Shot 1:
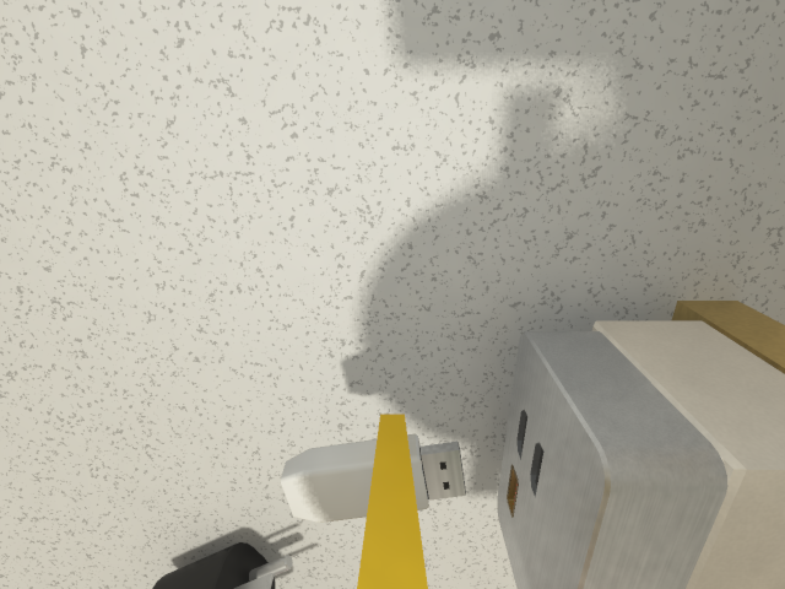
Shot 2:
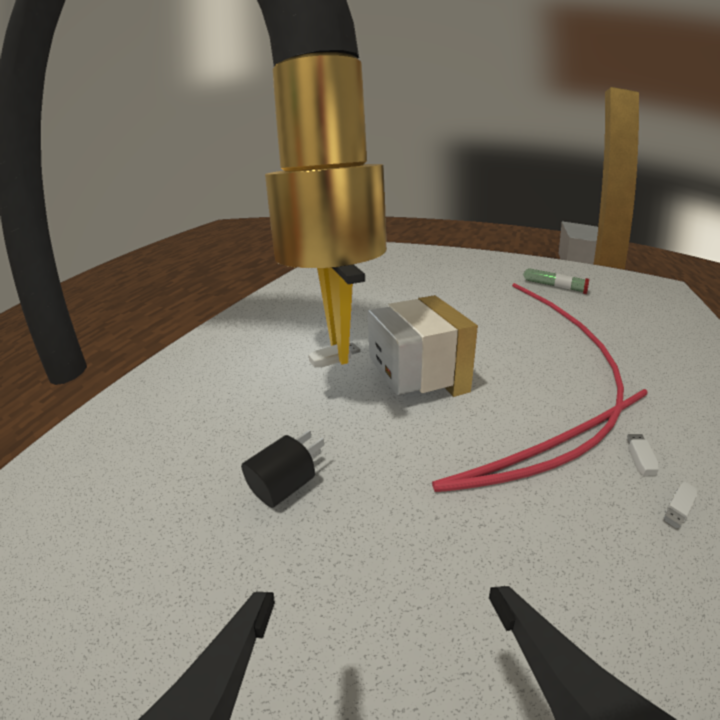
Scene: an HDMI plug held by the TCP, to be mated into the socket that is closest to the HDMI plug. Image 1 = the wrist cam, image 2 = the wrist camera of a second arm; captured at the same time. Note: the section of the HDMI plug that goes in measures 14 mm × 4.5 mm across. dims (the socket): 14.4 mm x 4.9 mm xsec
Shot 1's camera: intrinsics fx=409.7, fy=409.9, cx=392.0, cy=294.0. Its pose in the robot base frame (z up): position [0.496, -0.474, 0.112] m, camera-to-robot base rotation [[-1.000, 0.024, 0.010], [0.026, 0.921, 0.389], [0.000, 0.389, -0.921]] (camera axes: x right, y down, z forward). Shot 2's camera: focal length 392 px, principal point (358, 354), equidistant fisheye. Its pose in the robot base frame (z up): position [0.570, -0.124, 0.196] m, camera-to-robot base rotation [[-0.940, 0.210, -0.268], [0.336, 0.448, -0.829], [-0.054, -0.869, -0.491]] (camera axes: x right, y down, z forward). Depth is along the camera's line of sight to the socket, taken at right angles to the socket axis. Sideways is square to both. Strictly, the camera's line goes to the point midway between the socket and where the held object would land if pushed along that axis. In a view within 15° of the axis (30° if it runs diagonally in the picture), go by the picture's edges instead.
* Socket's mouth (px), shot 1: (536, 467)
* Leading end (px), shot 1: (461, 465)
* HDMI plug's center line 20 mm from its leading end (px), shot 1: (377, 477)
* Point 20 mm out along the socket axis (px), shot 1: (452, 467)
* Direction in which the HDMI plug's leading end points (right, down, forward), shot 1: [0.99, -0.16, -0.06]
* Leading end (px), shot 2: (356, 347)
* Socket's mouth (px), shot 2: (378, 347)
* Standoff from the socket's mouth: 18.4 mm
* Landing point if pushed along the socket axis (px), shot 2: (377, 343)
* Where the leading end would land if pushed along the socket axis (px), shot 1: (540, 465)
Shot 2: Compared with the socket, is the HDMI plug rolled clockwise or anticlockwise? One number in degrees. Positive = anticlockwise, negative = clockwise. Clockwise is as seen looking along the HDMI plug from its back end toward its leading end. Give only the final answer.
0
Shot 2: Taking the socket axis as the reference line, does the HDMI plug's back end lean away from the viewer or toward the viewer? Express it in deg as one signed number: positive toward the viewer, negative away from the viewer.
9
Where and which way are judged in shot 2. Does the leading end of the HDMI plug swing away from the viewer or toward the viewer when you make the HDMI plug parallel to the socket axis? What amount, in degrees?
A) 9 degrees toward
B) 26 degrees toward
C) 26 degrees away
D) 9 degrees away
A
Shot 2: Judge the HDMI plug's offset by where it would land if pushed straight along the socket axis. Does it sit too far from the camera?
Yes.
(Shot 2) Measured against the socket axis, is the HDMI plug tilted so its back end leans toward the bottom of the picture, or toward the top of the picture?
Down
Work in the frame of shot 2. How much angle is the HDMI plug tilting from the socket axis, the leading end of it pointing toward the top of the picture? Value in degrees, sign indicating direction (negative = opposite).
4
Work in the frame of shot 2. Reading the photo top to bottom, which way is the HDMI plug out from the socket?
Toward the top
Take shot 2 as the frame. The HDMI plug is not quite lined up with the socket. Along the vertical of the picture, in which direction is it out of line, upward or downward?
Upward
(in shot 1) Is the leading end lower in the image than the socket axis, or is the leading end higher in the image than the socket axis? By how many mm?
0.3 mm higher
